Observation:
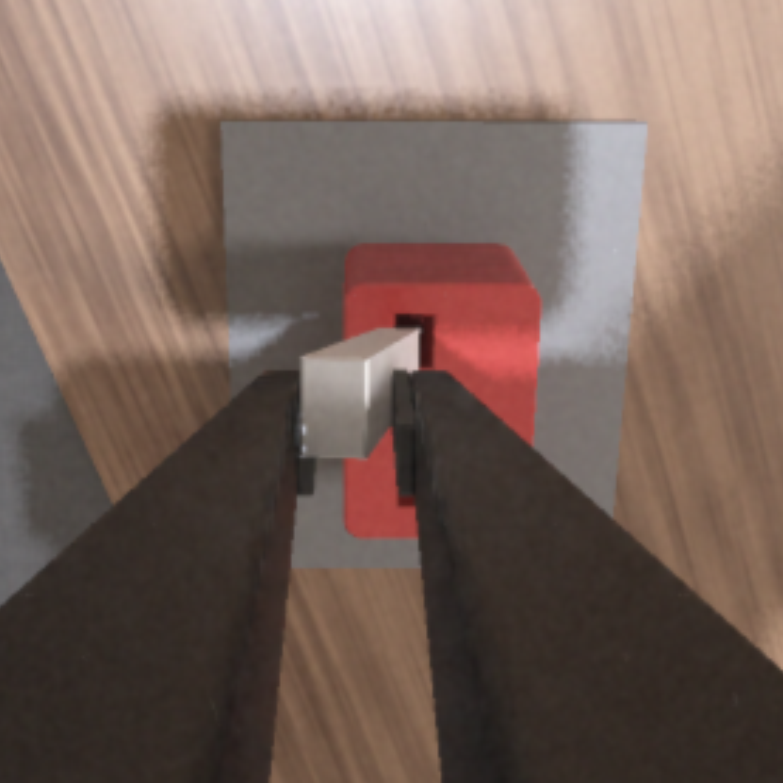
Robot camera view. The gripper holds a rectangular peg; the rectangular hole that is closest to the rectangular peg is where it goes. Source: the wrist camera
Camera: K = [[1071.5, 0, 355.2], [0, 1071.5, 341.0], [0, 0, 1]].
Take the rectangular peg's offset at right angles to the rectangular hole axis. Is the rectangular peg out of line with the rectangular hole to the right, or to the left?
left
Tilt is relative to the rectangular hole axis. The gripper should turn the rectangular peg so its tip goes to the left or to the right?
So the tip goes to the left.
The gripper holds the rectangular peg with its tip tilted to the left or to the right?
The tip is tilted to the right.
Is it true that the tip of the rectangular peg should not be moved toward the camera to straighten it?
No
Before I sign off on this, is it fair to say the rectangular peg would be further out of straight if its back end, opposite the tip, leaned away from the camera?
No
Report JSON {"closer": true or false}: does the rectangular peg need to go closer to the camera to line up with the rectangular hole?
{"closer": false}
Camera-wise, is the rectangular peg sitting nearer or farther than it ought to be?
nearer
